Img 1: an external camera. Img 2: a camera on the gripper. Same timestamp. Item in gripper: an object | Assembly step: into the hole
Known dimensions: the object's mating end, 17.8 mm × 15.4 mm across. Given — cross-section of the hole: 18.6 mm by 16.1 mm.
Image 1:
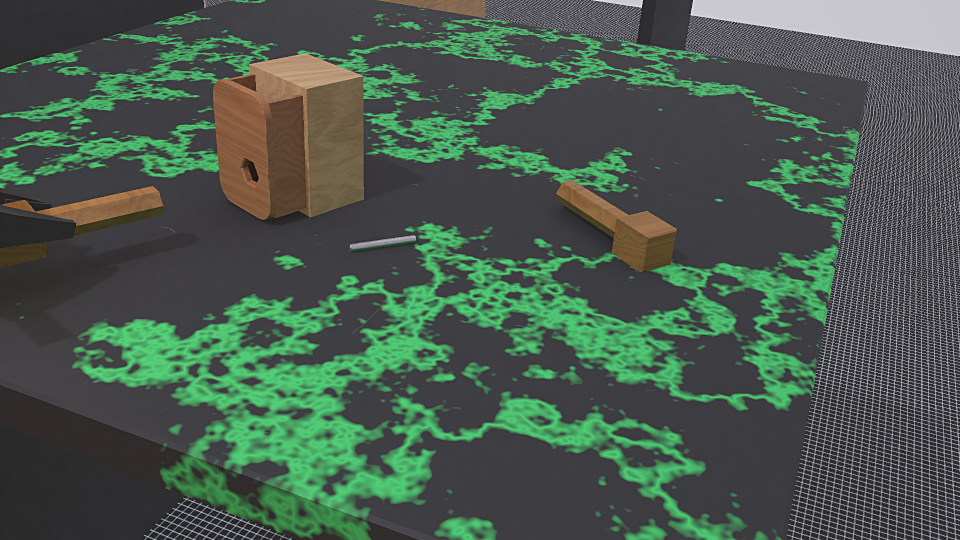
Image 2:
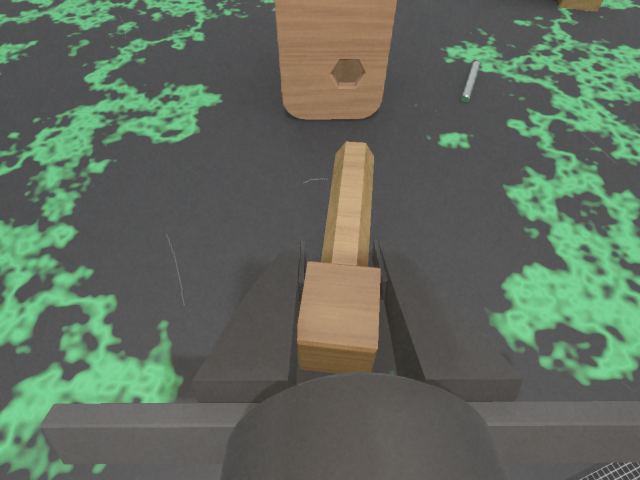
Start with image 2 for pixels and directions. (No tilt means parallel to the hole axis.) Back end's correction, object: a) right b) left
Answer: a
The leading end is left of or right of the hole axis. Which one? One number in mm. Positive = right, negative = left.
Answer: 0
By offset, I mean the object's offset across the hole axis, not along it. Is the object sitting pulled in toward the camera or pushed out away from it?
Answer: Pushed out away from the camera, 1 mm.
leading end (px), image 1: (158, 200)
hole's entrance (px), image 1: (249, 172)
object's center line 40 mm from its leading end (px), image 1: (89, 215)
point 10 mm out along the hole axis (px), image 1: (236, 176)
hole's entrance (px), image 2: (348, 74)
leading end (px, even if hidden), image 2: (354, 154)
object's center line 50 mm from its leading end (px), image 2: (346, 240)
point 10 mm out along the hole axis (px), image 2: (349, 85)
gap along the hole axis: 64 mm
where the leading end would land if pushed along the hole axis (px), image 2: (348, 76)
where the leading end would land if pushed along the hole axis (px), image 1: (249, 174)
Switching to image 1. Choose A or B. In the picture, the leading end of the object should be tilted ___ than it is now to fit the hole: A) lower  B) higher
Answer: B
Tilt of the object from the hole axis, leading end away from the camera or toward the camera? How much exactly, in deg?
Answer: toward, 6.6°
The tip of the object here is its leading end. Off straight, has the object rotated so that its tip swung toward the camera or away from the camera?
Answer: Toward the camera
